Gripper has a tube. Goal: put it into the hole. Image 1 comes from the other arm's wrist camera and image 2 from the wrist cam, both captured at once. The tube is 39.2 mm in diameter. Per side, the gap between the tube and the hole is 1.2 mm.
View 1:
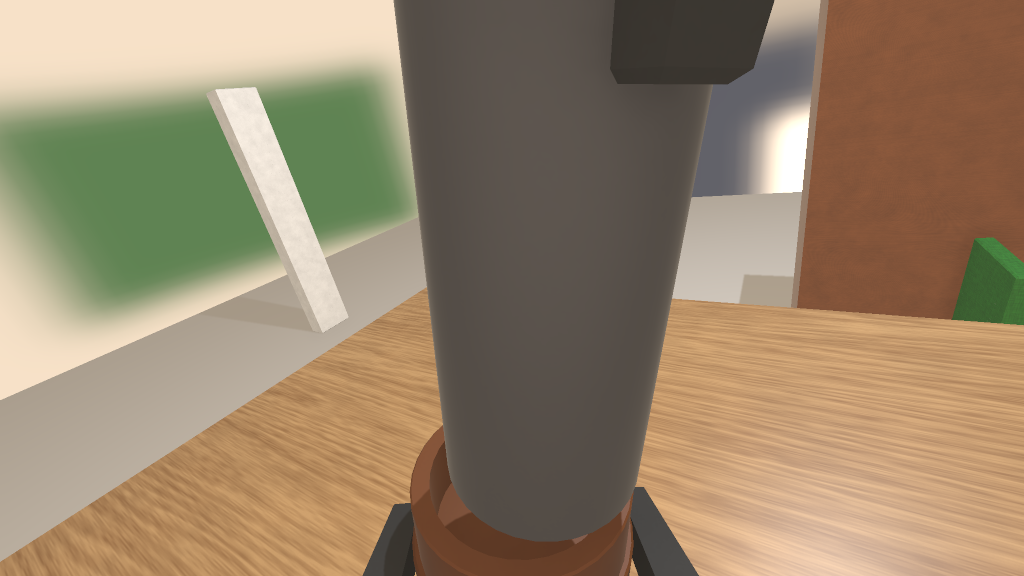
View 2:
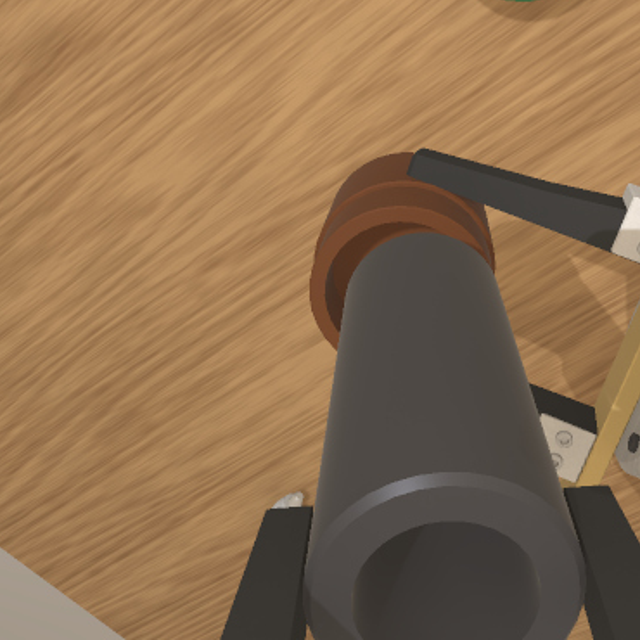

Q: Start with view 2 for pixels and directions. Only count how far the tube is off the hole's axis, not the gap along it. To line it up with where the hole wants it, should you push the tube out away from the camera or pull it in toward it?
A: Push out
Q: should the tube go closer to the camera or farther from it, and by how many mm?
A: farther from the camera, 2.9 mm
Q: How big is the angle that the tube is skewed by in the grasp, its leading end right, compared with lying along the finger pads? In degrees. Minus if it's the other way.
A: 0.0
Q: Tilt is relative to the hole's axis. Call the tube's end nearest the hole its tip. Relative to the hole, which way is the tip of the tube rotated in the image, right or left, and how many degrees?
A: Left, 3.0 degrees
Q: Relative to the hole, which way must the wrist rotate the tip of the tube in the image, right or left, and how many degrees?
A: Right, 3.0 degrees
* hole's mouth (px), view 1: (521, 466)
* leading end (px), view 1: (542, 445)
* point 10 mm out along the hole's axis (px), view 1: (520, 433)
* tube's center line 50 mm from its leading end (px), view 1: (549, 214)
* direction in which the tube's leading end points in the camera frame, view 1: [0.00, 0.90, 0.44]
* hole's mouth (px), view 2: (402, 294)
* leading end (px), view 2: (423, 304)
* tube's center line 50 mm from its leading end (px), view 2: (433, 438)
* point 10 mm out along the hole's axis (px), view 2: (400, 312)
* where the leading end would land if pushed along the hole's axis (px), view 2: (423, 285)
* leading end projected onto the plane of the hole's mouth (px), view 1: (541, 482)
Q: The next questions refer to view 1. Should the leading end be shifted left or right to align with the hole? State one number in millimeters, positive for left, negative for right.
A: 4.6
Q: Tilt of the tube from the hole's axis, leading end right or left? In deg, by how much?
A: left, 1.1°
